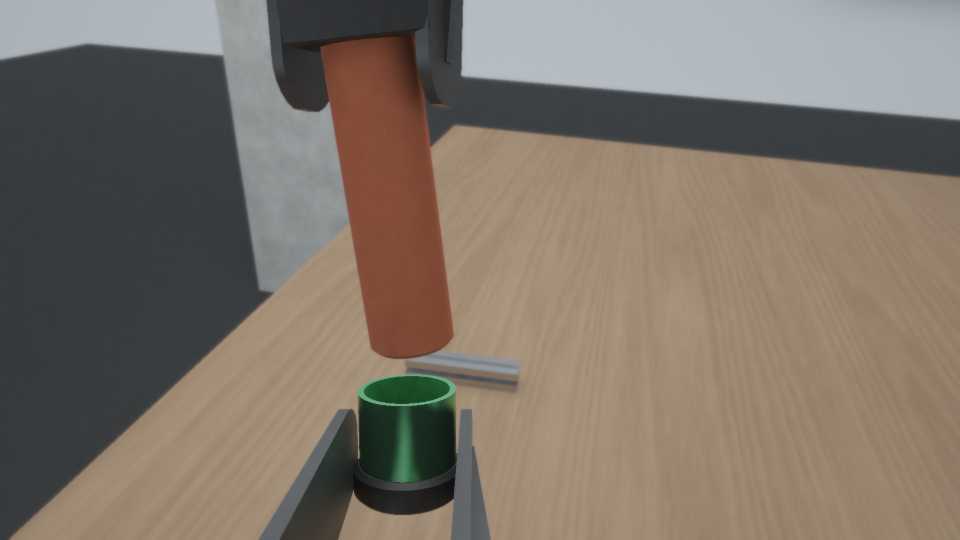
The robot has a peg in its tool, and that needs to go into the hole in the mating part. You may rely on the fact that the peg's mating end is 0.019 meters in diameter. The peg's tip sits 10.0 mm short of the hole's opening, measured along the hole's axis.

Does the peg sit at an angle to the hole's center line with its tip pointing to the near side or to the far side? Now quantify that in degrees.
Far side, 8°

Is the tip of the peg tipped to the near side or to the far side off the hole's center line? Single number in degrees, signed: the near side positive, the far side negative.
-8

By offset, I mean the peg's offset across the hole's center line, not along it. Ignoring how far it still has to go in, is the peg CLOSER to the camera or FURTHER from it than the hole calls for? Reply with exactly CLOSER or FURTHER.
FURTHER

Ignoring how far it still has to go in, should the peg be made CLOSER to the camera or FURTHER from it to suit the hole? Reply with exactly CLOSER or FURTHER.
CLOSER

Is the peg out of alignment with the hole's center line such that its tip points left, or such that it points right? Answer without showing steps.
Right

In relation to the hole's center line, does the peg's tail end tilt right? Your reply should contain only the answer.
No

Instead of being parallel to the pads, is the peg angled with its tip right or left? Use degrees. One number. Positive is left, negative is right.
-4

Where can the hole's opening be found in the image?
(407, 389)

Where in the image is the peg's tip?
(413, 343)

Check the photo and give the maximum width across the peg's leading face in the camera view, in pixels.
74 px

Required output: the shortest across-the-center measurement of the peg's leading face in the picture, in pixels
28 px

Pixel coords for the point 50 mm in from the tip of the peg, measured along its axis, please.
(379, 118)

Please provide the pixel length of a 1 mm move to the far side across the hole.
1.4

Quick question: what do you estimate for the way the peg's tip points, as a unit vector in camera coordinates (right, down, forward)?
[0.11, 0.95, 0.28]

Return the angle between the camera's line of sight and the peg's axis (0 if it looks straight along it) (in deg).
68°

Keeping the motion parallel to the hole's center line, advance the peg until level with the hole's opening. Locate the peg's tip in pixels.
(413, 385)

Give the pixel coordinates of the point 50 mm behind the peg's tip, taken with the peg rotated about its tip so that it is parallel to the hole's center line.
(409, 118)
